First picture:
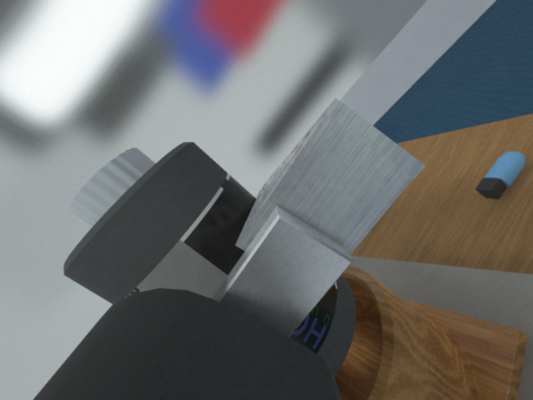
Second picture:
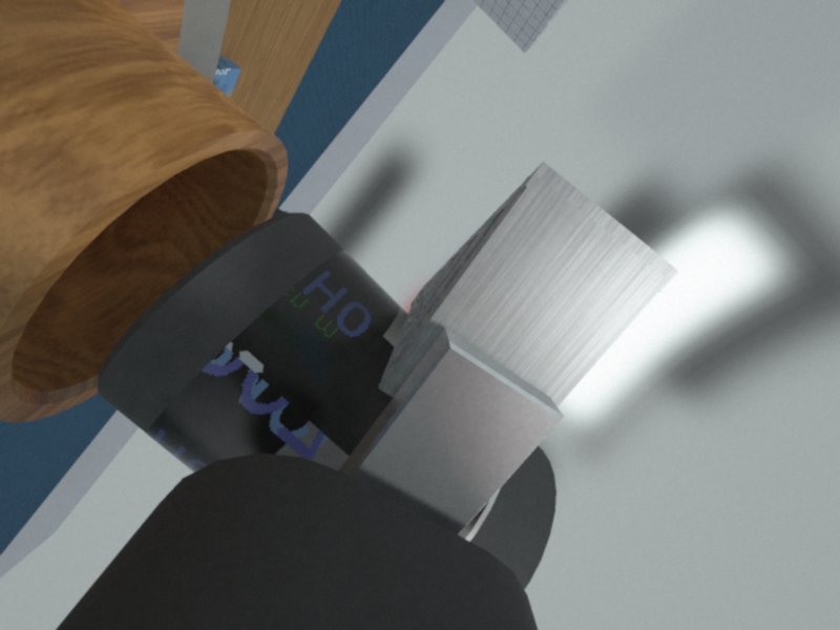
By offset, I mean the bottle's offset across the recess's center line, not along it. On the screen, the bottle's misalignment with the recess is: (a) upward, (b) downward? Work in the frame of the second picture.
(a) upward

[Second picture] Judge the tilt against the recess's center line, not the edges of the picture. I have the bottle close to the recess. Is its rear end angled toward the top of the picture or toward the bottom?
Bottom

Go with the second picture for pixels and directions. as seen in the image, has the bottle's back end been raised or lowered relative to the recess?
it's been lowered.

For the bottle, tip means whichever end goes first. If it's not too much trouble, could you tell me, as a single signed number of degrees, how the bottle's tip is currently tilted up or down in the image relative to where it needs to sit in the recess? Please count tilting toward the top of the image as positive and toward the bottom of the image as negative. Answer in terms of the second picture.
+6.5°

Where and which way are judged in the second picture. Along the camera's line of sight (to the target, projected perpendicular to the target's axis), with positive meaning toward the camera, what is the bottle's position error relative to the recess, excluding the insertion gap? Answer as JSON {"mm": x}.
{"mm": -3}

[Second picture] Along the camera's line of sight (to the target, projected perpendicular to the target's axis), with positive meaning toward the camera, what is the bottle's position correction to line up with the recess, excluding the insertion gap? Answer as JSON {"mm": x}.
{"mm": 3}
